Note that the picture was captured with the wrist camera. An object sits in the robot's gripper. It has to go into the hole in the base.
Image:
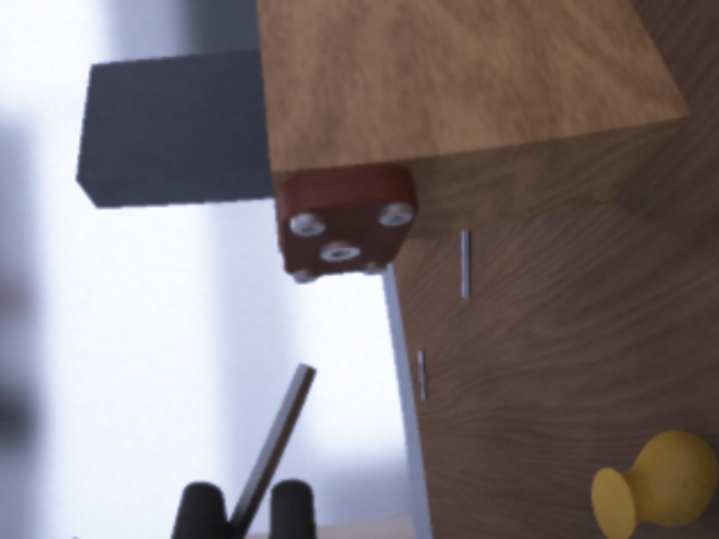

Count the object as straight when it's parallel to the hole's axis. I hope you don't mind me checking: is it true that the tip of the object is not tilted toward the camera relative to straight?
Yes

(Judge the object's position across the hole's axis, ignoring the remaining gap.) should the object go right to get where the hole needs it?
yes

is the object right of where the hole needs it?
no

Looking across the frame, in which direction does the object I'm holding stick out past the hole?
To the left.

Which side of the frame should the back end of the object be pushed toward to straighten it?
Right

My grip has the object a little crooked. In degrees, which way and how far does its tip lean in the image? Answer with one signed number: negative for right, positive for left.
-26°
